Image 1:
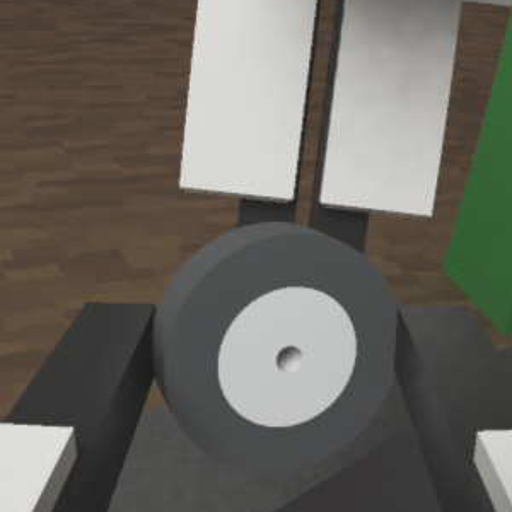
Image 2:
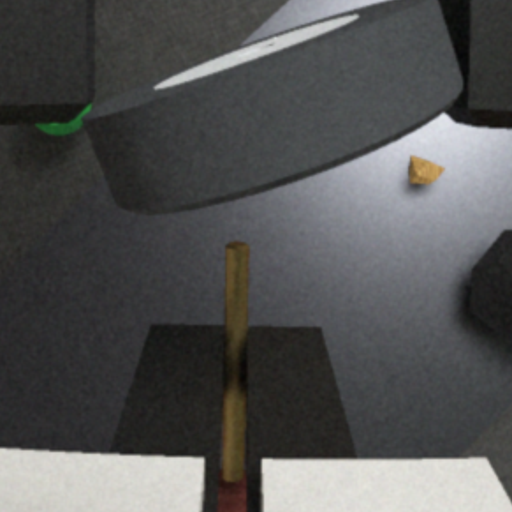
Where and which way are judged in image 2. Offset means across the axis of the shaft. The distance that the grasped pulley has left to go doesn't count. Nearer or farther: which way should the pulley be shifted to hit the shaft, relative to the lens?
Farther
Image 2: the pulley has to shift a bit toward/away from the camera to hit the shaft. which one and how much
away, 25.0 mm
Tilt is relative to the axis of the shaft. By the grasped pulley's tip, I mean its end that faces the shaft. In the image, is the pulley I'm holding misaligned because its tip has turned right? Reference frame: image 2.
Yes
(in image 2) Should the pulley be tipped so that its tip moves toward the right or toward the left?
Its tip should move toward the left.
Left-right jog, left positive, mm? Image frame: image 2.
5.6 mm
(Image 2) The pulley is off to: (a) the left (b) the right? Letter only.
b
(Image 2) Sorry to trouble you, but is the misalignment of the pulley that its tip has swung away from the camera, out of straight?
Yes
